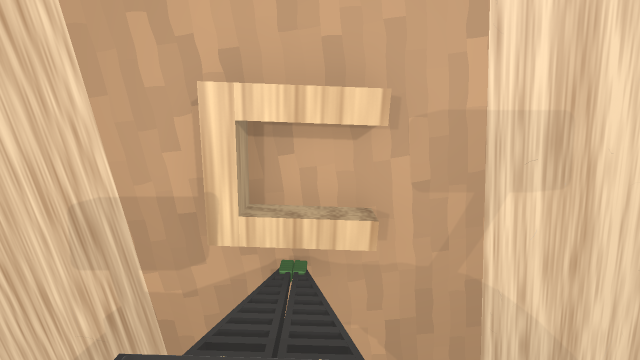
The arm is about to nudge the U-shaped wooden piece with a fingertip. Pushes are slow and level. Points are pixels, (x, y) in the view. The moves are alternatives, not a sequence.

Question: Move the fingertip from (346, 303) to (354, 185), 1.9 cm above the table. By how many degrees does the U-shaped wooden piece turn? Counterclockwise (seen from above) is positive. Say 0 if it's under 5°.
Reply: 24

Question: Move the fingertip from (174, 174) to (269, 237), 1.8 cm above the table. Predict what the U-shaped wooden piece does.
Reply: It slides, and turns counterclockwise by about 30° (seen from above).

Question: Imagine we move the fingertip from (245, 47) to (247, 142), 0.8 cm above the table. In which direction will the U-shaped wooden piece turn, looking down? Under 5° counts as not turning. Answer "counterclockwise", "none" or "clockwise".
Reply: counterclockwise

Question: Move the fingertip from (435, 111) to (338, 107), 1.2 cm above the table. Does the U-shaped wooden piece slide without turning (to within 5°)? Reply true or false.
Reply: false
